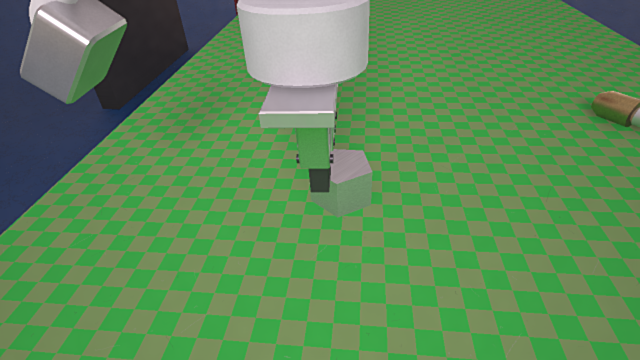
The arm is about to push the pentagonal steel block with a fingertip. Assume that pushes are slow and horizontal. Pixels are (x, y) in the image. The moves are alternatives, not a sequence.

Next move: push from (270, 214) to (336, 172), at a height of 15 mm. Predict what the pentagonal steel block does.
It slides, and turns clockwise by about 50° (seen from above).

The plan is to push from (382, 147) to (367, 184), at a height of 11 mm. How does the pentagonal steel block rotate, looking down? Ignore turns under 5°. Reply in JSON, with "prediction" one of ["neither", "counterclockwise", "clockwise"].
{"prediction": "clockwise"}

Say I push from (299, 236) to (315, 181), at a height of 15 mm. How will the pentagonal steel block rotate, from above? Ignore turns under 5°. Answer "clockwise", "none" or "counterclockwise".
clockwise

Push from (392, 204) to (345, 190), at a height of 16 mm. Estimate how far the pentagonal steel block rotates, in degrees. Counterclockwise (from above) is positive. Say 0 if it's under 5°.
-13

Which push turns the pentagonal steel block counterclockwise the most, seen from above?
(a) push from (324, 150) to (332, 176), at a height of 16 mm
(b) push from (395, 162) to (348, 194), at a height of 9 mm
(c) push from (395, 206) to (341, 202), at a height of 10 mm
(a)
